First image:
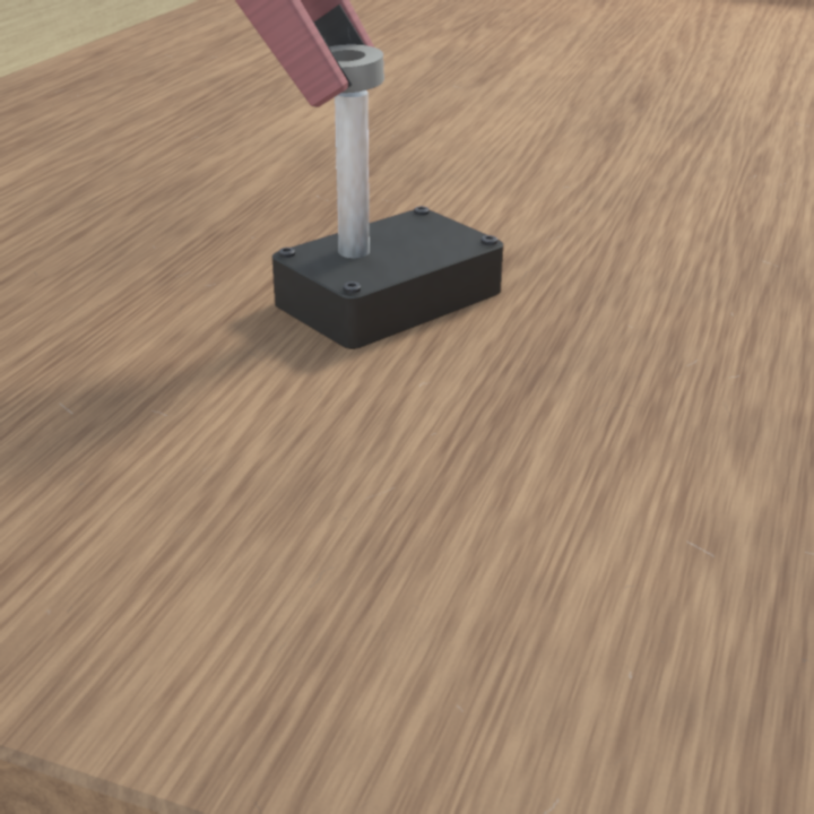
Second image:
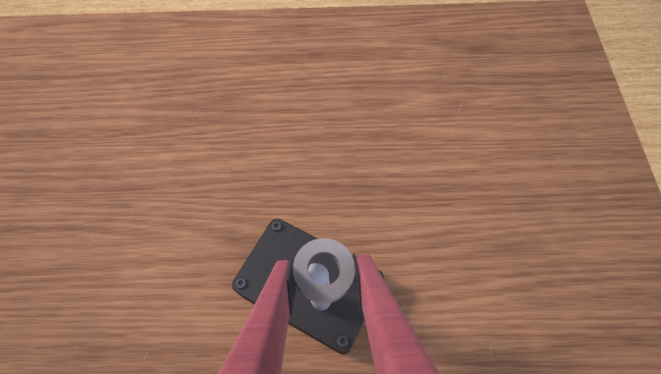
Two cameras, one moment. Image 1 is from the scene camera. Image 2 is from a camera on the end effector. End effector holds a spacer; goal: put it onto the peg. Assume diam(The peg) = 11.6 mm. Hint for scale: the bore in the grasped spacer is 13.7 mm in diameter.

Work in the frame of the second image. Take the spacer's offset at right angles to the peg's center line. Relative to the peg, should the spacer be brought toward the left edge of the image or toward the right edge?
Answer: It should be brought toward the left edge.
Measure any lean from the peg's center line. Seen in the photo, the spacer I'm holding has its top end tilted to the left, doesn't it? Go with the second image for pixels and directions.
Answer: No
